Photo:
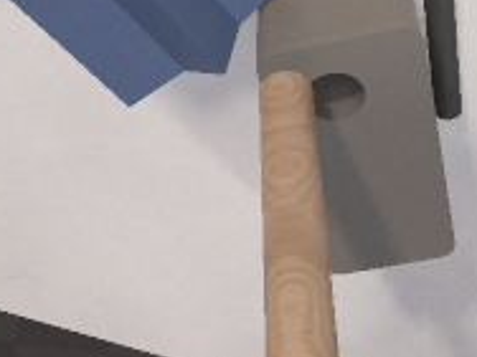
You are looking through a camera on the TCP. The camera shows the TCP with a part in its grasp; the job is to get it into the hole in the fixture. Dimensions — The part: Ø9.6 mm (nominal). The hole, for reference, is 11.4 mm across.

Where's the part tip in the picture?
(285, 91)
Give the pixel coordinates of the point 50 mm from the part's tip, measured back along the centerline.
(301, 335)
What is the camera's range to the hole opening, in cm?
14.6 cm
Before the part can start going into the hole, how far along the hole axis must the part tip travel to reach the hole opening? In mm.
3.0 mm
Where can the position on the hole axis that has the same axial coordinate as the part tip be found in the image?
(336, 107)
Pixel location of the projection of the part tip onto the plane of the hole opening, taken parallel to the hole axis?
(285, 81)
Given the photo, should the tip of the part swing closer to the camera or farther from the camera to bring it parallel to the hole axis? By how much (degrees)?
Farther, 2°
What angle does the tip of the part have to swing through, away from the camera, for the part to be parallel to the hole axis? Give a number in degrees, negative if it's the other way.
2
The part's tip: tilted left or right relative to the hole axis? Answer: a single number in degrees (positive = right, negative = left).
-1
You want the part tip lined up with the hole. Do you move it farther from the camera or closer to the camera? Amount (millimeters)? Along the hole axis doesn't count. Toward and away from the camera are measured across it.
Farther, 4.5 mm
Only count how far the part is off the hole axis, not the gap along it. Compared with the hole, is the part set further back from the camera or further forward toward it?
Further forward
